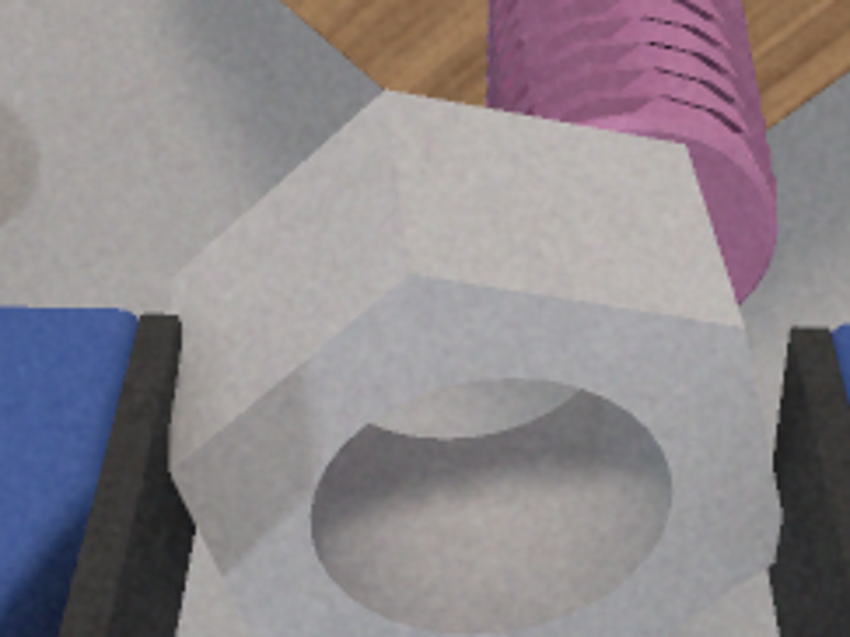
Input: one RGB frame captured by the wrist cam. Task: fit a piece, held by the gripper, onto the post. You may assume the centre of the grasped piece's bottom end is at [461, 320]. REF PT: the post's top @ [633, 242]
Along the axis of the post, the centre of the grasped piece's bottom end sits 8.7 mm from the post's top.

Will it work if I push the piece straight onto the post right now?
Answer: No. Tilt the piece's tail end 7 deg left, pivoting on its leading end. Move the piece 11 mm right and 1 mm away from the camera. Then guide it straight on.
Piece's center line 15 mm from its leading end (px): [488, 488]
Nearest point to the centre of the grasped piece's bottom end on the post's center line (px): [640, 326]
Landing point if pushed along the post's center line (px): [462, 236]
